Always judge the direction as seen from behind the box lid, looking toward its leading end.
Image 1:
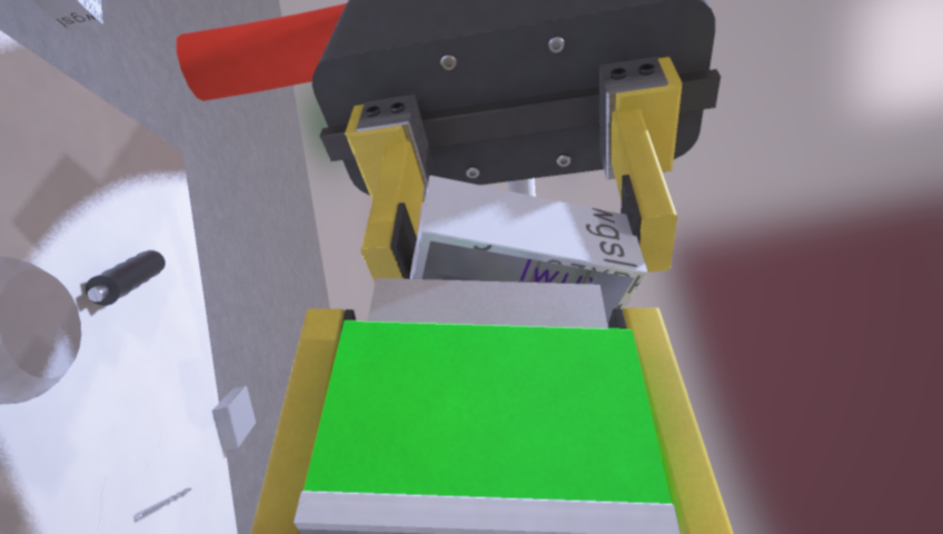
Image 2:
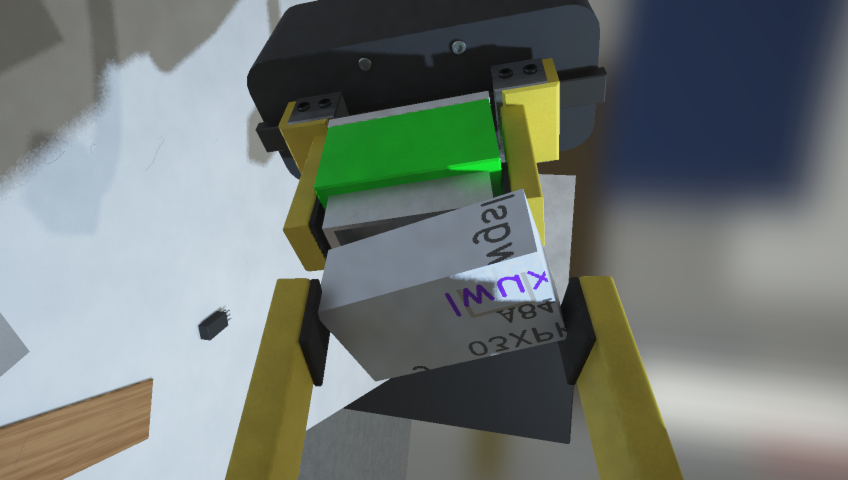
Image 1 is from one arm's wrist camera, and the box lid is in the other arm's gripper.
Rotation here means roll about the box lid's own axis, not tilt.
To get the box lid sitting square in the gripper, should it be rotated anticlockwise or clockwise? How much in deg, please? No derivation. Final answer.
Clockwise, 23 degrees
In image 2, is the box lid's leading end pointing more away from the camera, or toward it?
Away
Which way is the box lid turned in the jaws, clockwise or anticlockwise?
Anticlockwise
